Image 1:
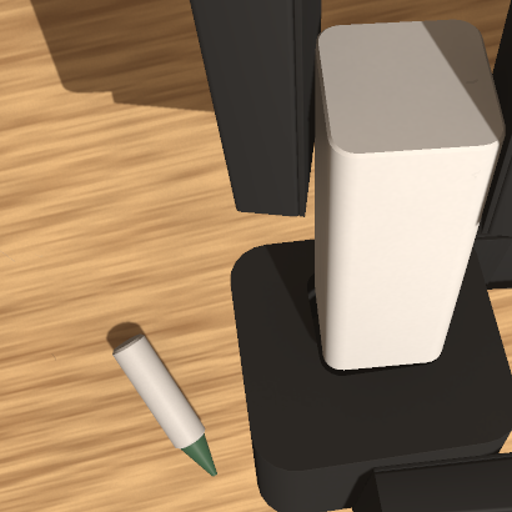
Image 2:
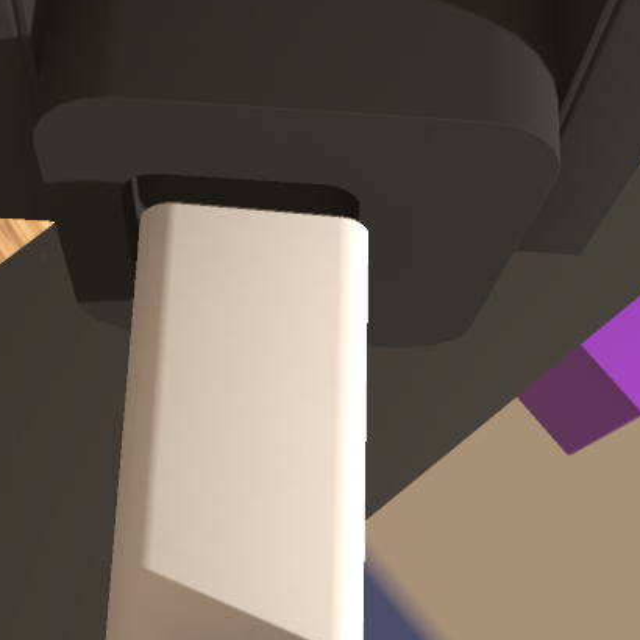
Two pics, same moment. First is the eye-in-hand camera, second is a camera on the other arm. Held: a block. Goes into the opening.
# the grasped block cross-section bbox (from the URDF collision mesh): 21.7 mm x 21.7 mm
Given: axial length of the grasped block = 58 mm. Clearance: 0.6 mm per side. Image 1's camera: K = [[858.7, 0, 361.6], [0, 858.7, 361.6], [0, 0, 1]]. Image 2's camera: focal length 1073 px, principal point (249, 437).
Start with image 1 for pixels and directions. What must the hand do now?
Twist the block 3.2° counterclockwise, as seen from its back end. Move the block 0.6 mm left and 1.0 mm away from the camera. Then slide it straight in.
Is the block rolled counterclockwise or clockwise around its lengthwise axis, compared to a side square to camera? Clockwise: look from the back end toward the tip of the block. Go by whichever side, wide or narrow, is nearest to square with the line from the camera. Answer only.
Counterclockwise
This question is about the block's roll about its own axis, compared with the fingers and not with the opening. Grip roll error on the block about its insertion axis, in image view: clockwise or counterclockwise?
counterclockwise
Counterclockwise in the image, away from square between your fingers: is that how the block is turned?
Yes
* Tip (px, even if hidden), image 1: (377, 314)
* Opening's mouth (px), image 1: (374, 315)
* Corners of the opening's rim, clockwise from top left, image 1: (303, 271), (420, 257), (447, 361), (323, 378)
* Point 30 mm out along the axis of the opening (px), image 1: (388, 219)
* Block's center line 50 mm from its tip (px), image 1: (402, 128)
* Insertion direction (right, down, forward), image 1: [-0.07, 0.45, 0.89]
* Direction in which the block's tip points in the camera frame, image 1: [-0.05, 0.44, 0.90]
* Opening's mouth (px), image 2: (238, 239)
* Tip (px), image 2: (248, 259)
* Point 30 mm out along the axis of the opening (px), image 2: (220, 524)
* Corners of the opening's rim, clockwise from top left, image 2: (117, 171), (365, 187), (337, 294), (134, 281)
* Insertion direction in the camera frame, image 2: [0.05, -0.95, 0.31]
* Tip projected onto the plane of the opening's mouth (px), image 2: (249, 238)
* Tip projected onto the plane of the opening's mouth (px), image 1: (376, 320)
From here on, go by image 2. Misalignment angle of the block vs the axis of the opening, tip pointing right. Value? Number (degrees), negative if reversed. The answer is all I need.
-0.6
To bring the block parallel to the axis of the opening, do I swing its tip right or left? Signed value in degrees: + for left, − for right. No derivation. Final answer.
-0.6
